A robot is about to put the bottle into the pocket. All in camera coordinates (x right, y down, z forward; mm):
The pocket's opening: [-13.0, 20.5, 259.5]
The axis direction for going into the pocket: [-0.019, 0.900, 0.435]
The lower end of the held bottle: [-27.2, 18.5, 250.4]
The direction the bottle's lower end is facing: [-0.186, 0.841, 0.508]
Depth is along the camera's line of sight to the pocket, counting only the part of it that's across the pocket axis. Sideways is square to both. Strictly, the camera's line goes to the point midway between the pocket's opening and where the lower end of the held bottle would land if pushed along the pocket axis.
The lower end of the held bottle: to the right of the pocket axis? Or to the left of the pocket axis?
left

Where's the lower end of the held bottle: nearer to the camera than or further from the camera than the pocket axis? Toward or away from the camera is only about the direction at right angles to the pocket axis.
nearer

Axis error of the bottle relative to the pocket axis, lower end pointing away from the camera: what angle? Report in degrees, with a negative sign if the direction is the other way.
6

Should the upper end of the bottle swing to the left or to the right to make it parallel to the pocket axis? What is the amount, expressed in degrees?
left, 9°
